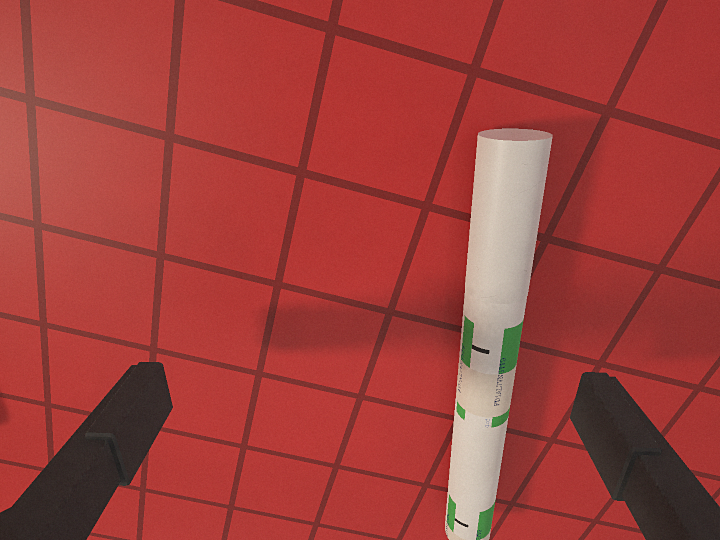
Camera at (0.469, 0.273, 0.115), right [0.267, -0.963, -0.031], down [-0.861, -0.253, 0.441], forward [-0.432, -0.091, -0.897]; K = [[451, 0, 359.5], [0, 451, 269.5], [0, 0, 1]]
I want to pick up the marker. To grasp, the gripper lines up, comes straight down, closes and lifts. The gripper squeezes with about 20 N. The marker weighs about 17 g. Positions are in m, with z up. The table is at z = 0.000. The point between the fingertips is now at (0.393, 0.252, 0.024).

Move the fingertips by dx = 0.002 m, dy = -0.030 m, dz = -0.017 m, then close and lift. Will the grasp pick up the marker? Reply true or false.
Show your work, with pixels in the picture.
Open fingertips: (294, 365) and (650, 373)
Their height above the table: 0.007 m
Way in: clear.
The fingers overlap it by 0.009 m from their tips.
Width at the pads: 0.015 m
Once gripped, the pads press on it head-on.
Weight: about 17 g
Center of mass: (485, 376), 0.002 m horizontally from the middle of where it's gripped
The pads can hold that.
Answer: true

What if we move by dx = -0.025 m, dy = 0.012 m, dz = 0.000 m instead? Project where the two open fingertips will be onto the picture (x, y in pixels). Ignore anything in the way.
(118, 441) and (491, 451)

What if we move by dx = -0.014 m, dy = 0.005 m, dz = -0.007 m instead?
(157, 402) and (525, 411)
